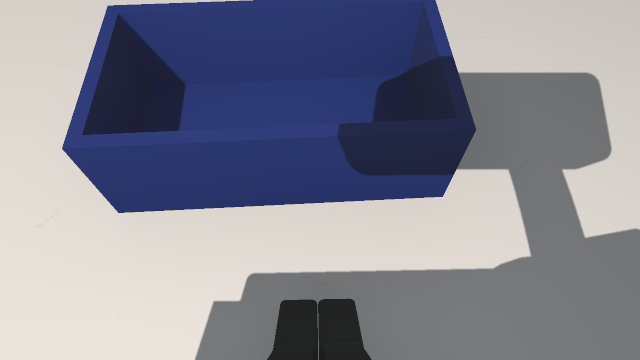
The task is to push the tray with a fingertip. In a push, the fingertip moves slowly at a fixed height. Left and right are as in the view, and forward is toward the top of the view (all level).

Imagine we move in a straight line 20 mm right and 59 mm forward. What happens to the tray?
It slides, and turns counterclockwise by about 25° (seen from above).

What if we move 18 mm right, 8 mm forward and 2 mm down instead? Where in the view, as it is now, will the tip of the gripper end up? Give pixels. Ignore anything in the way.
[383, 289]

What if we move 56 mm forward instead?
[318, 145]
